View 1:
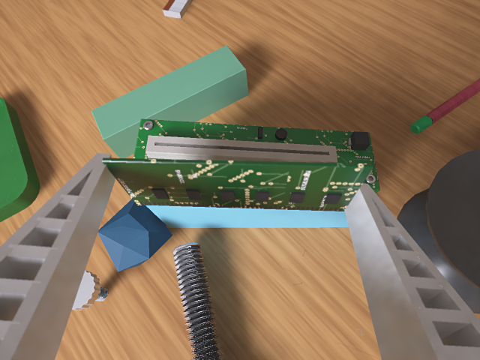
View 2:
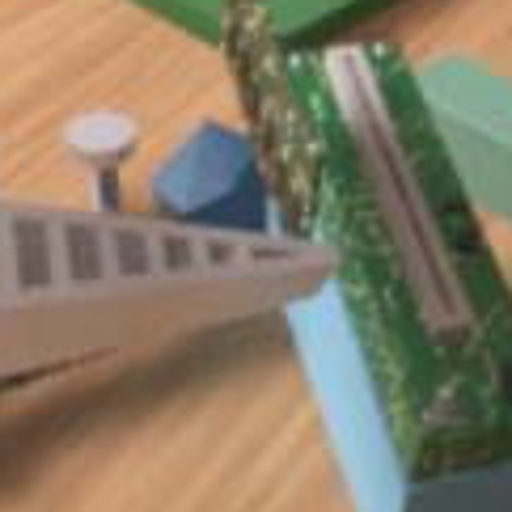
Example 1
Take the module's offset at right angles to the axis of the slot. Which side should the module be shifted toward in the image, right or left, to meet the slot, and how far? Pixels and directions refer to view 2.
Right, 35.2 mm
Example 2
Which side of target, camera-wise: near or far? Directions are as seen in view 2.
Near.
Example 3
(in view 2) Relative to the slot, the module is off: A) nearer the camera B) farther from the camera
A
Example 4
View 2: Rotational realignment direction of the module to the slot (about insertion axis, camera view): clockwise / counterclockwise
counterclockwise
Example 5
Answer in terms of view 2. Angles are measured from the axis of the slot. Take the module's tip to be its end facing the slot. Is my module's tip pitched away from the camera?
No.
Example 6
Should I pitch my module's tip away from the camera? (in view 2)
Yes.
